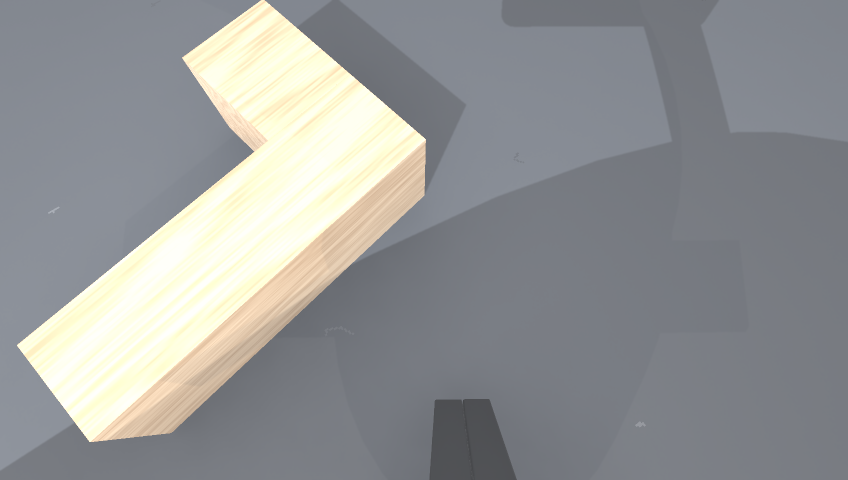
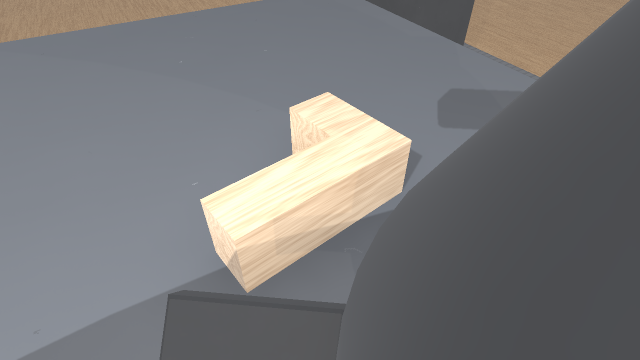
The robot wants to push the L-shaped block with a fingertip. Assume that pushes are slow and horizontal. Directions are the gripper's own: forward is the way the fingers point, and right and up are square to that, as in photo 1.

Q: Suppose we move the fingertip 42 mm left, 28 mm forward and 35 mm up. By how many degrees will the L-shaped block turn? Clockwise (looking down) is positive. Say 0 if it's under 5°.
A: 0

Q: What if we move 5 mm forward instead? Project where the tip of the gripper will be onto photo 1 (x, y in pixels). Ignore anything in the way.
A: (458, 406)

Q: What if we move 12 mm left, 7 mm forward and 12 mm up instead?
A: (411, 362)

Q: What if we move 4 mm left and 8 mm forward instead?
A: (444, 398)

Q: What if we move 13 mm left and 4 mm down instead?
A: (406, 434)

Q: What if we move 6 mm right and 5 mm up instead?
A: (486, 402)
